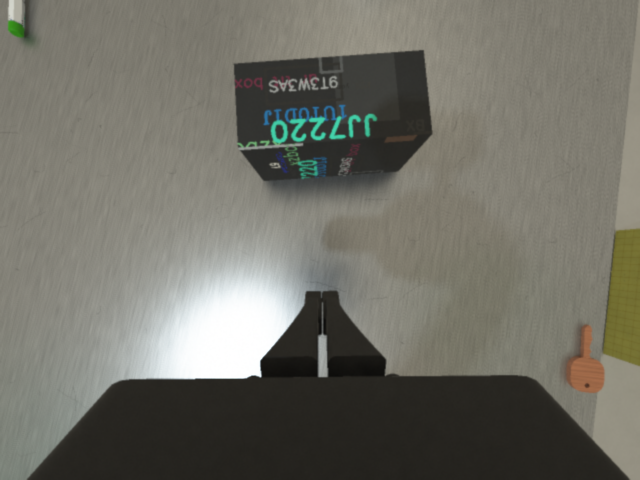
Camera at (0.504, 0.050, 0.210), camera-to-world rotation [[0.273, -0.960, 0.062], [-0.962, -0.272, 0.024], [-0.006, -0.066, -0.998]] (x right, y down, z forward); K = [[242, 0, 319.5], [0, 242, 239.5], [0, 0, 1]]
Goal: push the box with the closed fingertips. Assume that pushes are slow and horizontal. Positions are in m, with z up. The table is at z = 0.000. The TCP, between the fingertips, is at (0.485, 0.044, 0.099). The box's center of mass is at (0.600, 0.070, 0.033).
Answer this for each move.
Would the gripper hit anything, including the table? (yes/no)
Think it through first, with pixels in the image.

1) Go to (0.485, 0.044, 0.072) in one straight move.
Path of the gripper's tip: (321, 298) to (321, 290)
Height above the table: 0.099 m to 0.072 m
Nothing is in the way.
Answer: no
